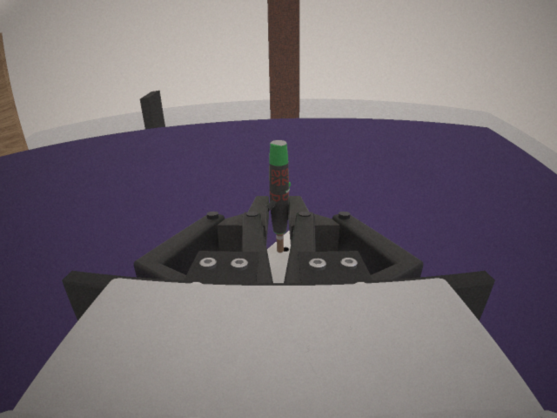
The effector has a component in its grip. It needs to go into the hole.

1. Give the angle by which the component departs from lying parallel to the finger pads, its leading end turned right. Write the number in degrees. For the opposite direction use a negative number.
1
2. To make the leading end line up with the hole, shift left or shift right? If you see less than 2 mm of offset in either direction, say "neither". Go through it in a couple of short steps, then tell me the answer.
Leading end at (280, 250), hole at (285, 249)
Gap along the axis ≈ 0.2 mm
Pushed straight in, it lands at (280, 250)
Its miss has a component of 5.5 px left
Scale that way ≈ 1.91 px/mm
Offset = 5.5 / 1.91 = 2.9 mm
Answer: right
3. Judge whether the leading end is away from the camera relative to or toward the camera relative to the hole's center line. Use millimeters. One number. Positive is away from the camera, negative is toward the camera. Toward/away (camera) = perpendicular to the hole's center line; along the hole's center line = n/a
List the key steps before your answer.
Leading end at (280, 250), hole at (285, 249)
Gap along the axis ≈ 0.2 mm
Pushed straight in, it lands at (280, 250)
Its miss has a component of 1.5 px toward the camera
Scale that way ≈ 1.29 px/mm
Offset = 1.5 / 1.29 = 1.2 mm
Answer: -1.2
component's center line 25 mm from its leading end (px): (279, 211)
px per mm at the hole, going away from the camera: 1.3
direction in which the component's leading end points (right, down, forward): [0.02, 0.83, 0.56]
